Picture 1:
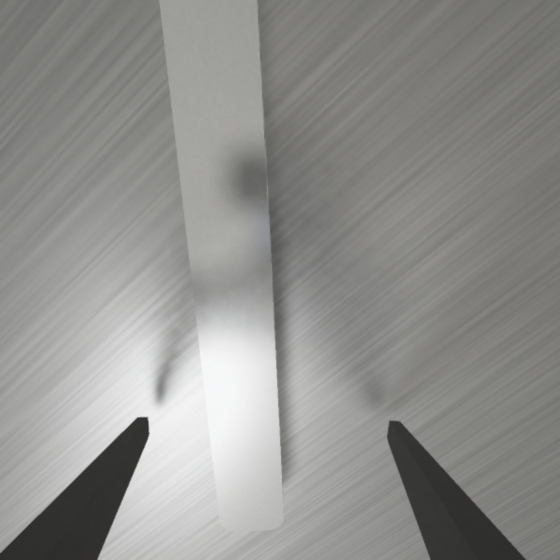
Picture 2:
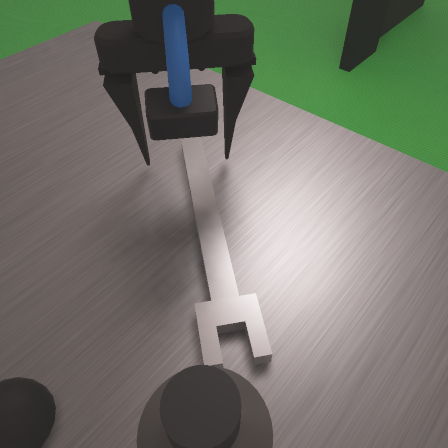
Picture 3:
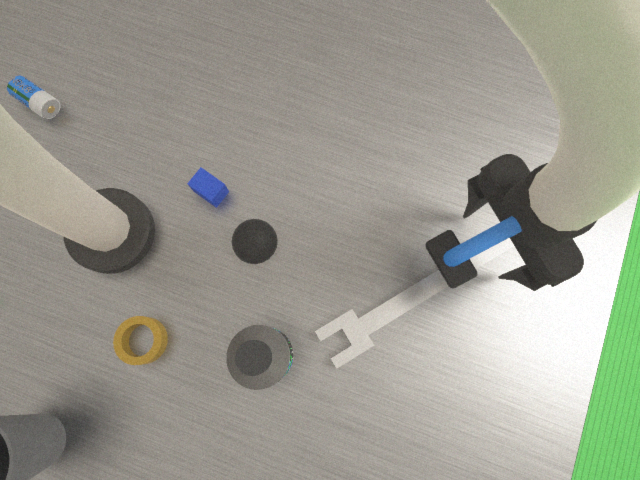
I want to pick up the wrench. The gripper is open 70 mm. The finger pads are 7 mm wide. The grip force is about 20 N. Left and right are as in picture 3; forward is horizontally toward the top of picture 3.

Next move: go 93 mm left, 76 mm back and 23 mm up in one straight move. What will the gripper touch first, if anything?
Nothing
